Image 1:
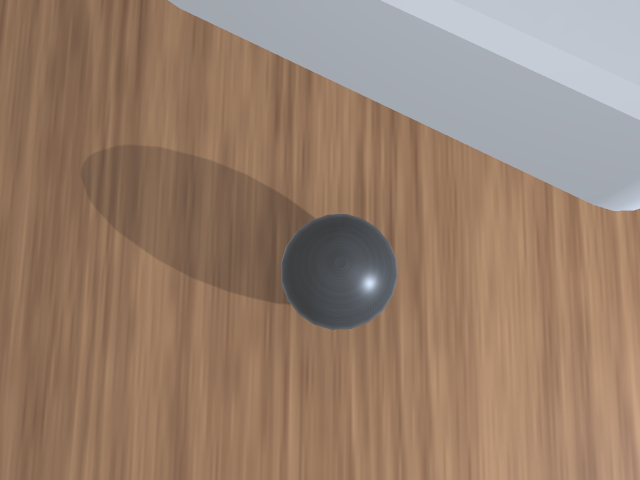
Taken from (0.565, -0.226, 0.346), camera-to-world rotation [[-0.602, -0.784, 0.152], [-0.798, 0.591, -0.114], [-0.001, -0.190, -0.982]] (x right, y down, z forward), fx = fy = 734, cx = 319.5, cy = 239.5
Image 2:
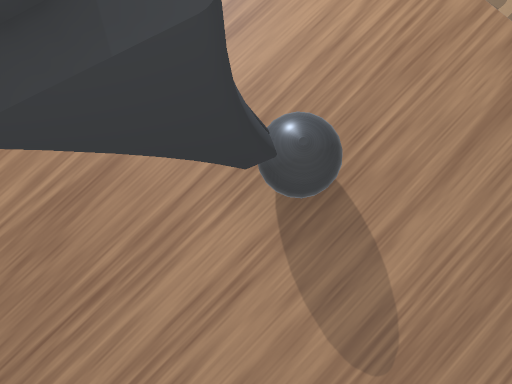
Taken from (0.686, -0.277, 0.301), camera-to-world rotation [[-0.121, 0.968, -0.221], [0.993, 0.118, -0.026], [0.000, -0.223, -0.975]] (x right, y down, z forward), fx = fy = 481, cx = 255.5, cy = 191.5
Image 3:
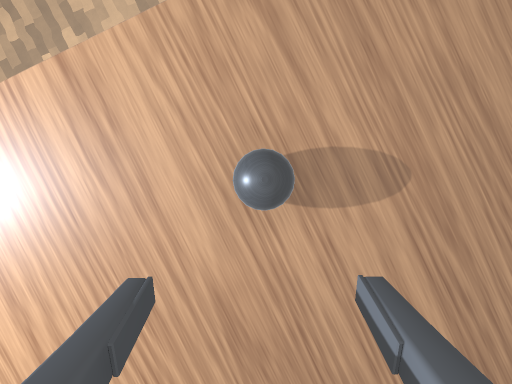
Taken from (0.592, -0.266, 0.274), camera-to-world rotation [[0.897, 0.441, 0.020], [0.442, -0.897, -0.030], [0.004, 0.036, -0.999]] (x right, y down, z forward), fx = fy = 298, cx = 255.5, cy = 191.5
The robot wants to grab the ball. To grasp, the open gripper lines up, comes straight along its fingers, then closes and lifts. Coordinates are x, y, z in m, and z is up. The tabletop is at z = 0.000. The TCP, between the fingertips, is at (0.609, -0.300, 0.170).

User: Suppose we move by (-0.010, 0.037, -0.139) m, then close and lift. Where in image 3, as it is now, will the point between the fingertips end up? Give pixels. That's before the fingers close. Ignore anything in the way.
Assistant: (263, 181)

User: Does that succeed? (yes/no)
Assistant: yes

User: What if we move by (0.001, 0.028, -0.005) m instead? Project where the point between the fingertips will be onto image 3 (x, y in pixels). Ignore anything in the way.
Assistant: (292, 217)

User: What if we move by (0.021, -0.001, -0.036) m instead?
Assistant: (294, 282)

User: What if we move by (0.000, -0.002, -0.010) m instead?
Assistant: (252, 283)

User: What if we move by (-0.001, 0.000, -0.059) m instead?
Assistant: (253, 248)

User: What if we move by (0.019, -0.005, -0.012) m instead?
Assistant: (292, 308)

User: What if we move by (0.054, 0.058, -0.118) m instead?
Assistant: (354, 193)

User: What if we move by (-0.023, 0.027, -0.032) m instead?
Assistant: (235, 188)
